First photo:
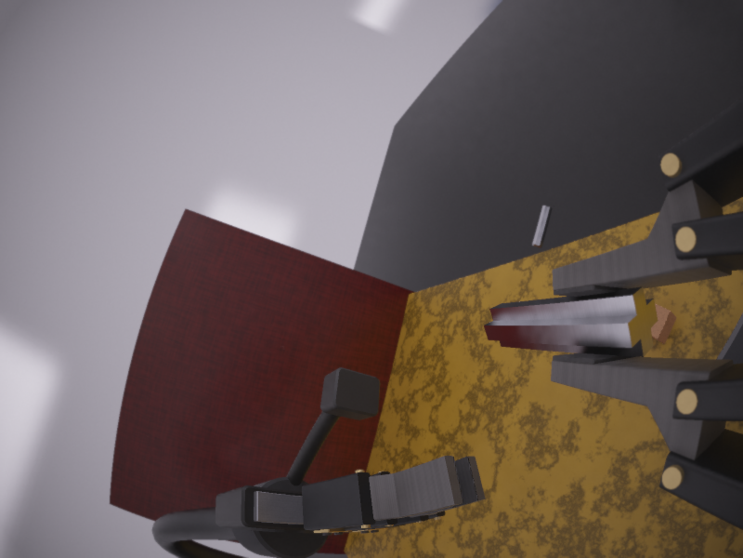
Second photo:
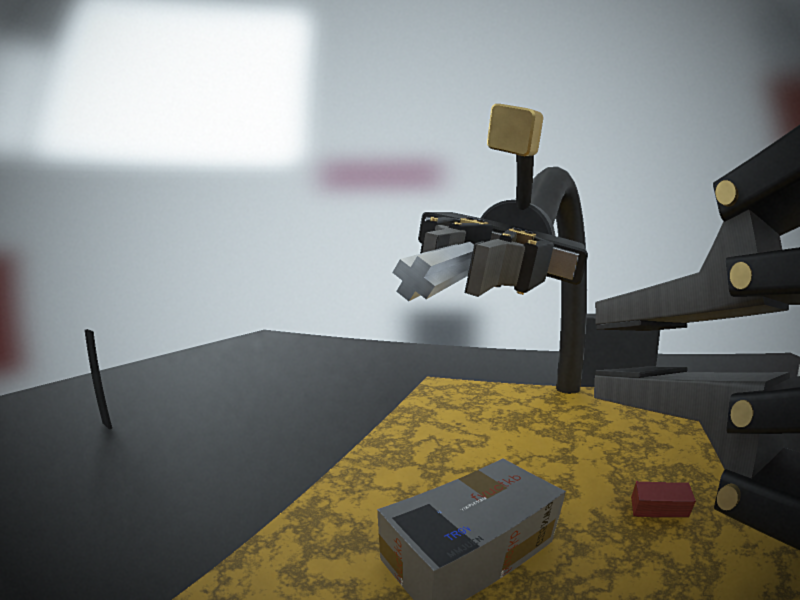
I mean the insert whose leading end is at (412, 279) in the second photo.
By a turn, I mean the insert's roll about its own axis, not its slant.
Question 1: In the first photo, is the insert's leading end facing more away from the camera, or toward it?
away
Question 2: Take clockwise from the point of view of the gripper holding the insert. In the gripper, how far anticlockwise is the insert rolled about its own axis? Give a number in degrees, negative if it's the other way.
22.3
